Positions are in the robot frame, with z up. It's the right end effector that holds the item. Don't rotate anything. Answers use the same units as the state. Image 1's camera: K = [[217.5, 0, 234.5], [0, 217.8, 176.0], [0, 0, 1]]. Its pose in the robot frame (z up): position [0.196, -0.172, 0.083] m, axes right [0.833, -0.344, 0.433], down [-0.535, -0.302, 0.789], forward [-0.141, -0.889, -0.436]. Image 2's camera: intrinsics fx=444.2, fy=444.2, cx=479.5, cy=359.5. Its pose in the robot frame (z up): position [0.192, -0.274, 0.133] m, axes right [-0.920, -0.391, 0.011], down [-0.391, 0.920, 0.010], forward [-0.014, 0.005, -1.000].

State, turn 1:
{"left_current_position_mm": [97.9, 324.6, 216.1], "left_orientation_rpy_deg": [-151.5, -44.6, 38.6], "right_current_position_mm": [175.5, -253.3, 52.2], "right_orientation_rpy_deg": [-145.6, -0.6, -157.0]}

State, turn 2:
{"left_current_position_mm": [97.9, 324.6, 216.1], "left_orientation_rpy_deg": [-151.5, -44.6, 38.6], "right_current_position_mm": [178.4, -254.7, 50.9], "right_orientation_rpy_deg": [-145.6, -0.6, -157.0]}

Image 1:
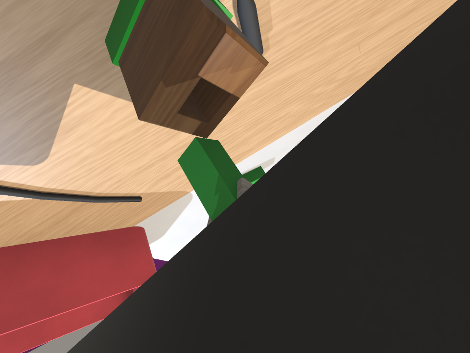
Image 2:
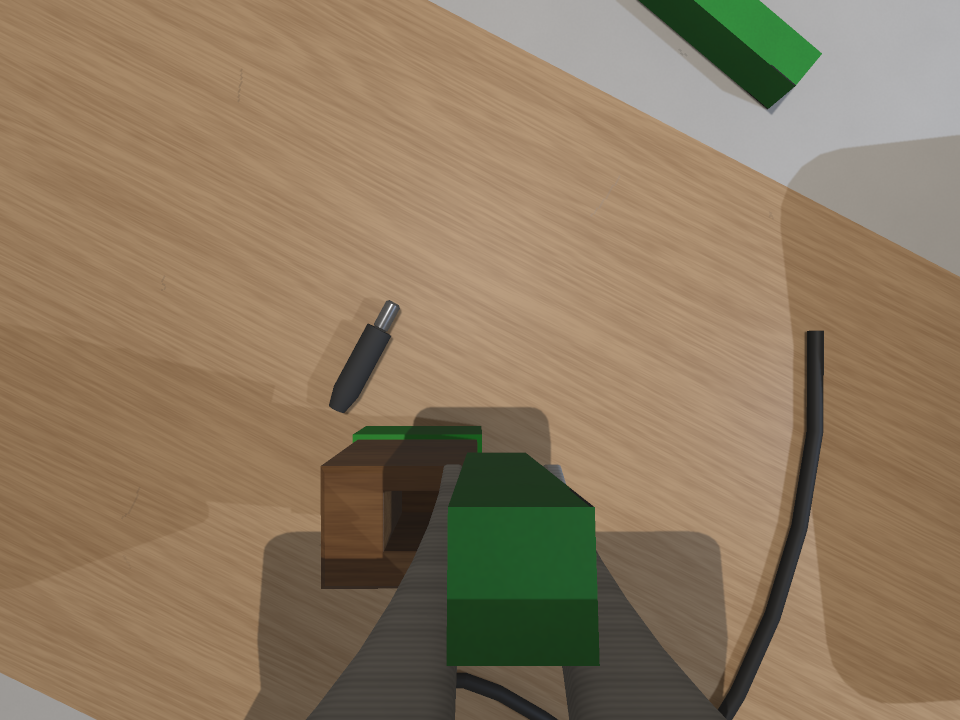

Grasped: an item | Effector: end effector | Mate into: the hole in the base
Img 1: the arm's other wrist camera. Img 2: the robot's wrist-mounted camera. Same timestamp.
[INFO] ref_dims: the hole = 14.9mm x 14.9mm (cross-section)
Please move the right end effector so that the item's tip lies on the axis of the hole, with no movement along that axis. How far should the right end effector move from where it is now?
[14.7, 17.4, 0.0]
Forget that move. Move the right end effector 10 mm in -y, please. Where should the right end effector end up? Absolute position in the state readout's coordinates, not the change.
[178.4, -264.7, 50.9]
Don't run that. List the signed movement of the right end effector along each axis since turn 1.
[2.9, -1.4, -1.3]
